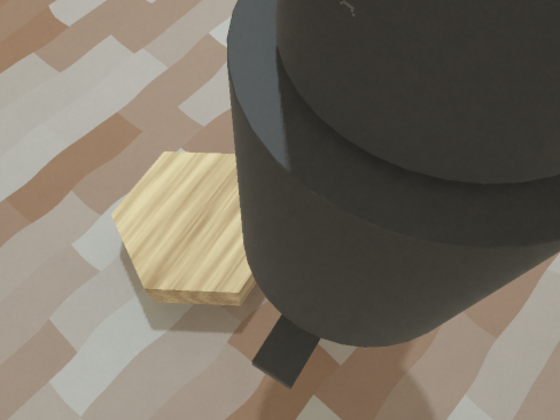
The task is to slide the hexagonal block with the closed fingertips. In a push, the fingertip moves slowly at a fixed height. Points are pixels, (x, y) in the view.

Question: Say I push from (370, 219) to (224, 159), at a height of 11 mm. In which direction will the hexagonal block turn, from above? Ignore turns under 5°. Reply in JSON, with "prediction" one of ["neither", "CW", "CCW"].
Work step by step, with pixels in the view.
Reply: In the view, it goes mostly left.
The center of mass is at (201, 227).
The push's line passes above the center of mass.
Pushing left, above the center of mass, turns it counterclockwise.
Answer: {"prediction": "CCW"}
